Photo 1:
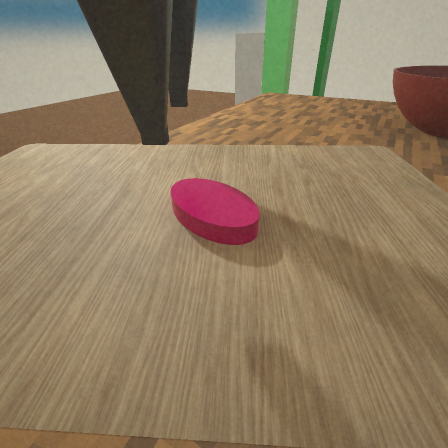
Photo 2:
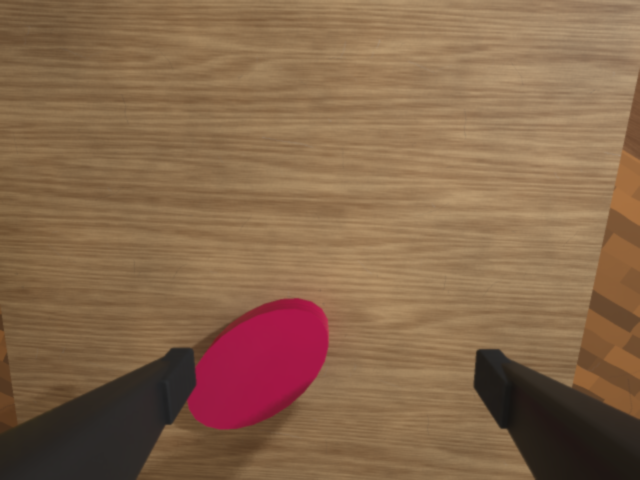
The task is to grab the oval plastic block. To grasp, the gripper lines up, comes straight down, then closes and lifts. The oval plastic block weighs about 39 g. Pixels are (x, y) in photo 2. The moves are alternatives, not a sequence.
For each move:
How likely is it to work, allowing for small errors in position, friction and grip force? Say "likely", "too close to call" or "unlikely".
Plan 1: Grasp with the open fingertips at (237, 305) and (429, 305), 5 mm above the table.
unlikely
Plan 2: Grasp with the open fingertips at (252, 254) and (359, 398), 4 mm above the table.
likely
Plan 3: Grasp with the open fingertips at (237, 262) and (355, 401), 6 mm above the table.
likely
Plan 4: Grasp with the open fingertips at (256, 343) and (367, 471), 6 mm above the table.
unlikely
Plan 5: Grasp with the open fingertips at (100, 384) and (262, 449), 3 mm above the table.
unlikely
